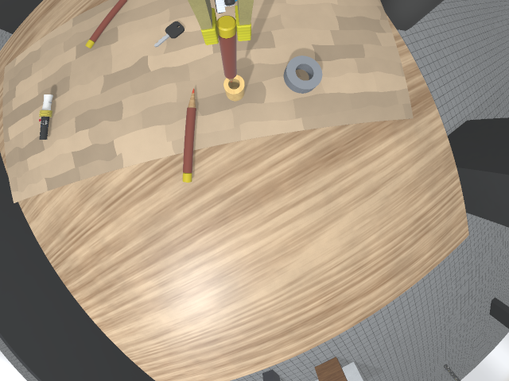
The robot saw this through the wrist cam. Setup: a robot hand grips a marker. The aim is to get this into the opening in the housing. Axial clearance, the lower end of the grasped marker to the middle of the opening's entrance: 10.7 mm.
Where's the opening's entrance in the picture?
(234, 84)
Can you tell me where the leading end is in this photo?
(231, 81)
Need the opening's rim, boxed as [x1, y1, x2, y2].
[228, 78, 239, 89]
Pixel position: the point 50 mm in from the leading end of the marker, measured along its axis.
(229, 63)
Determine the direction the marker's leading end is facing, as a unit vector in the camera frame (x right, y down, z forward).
[-0.08, -0.15, 0.99]
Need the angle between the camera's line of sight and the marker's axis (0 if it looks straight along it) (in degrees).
19°
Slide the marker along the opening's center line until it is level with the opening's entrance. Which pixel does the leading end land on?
(231, 84)
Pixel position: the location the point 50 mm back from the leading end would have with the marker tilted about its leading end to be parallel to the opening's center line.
(228, 64)
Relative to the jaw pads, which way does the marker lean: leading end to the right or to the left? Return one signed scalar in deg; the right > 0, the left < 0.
-2
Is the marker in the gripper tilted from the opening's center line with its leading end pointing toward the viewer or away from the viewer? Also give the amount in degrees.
toward, 1°
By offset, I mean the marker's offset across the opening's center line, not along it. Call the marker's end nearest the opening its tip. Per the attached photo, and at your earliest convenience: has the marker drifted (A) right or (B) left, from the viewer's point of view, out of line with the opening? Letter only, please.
B
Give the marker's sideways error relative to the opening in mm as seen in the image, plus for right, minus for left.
-2.5 mm
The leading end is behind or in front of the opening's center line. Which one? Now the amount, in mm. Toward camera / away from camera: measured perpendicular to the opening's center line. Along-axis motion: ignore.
in front, 0.2 mm
